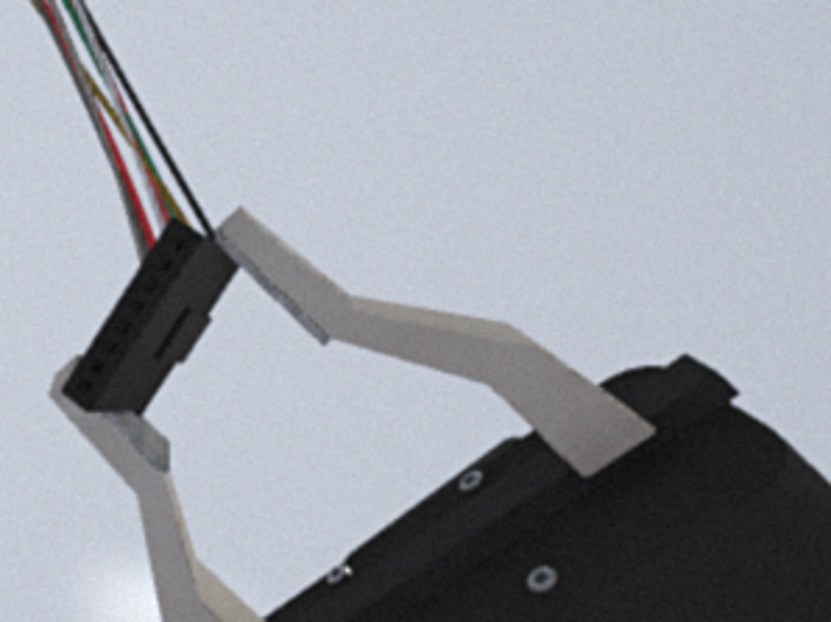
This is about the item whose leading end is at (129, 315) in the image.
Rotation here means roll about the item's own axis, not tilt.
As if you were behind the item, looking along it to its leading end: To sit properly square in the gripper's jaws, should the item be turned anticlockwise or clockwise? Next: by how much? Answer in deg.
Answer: anticlockwise, 16 deg
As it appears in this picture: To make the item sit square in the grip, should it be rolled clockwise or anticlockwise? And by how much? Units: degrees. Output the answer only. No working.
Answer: clockwise, 16 deg
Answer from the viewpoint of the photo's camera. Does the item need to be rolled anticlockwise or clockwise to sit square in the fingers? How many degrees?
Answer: clockwise, 16 deg
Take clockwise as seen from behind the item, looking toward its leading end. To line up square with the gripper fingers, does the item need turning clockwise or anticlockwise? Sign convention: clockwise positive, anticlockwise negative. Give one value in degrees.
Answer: -16
